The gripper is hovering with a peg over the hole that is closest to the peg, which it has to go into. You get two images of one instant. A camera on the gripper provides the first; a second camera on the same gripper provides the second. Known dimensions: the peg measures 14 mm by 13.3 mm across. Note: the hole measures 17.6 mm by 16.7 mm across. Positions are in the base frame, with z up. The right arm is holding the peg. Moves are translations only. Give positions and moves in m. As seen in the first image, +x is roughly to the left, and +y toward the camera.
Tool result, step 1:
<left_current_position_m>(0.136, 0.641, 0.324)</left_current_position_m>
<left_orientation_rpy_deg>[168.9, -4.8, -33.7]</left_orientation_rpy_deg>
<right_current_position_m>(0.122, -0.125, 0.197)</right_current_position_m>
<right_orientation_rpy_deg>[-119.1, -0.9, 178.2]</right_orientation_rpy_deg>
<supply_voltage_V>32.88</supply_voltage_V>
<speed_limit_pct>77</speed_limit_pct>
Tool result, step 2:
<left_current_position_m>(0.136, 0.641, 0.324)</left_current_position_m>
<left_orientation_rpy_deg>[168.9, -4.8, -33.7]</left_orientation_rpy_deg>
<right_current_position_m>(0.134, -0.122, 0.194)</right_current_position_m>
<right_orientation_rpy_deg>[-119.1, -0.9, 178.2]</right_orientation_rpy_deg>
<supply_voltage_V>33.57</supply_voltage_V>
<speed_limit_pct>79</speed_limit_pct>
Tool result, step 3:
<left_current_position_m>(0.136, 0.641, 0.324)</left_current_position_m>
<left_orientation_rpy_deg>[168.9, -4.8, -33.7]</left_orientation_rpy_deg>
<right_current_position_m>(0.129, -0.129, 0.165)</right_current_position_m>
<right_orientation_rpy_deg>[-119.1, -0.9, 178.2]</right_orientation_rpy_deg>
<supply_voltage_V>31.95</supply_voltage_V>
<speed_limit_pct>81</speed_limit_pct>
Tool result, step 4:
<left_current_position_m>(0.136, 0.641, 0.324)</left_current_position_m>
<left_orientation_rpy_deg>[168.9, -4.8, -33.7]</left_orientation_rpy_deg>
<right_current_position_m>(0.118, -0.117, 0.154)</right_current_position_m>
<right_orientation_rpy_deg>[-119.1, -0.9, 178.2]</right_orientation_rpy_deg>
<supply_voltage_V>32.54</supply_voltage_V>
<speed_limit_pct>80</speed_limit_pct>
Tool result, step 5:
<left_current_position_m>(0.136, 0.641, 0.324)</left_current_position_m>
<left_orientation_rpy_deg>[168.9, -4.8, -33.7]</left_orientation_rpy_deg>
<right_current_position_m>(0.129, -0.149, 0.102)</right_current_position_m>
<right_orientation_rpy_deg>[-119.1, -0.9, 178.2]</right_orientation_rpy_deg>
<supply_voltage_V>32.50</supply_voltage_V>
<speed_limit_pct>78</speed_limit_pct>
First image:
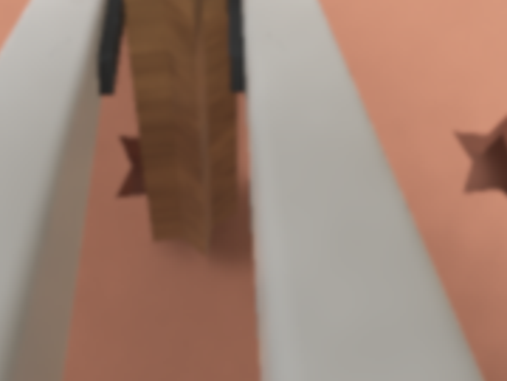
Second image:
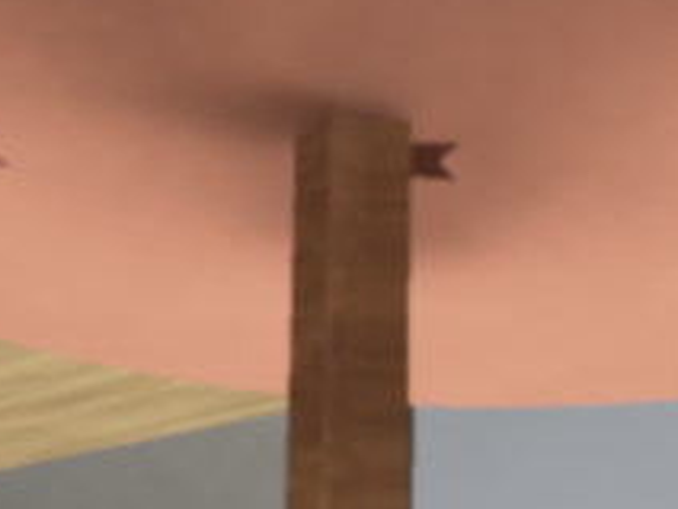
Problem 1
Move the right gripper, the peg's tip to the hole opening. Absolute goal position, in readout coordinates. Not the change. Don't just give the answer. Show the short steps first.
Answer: Now at (0.129, -0.149, 0.102)
Move by (0.004, -0.009, -0.001)
x: 0.129 + 0.004 = 0.133
y: -0.149 - 0.009 = -0.158
z: 0.102 - 0.001 = 0.101
Answer: (0.133, -0.158, 0.101)
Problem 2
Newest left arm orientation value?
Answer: [168.9, -4.8, -33.7]
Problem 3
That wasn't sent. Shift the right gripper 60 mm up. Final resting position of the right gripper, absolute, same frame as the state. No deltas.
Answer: (0.129, -0.149, 0.162)
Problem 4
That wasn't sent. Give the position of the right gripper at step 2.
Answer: (0.134, -0.122, 0.194)
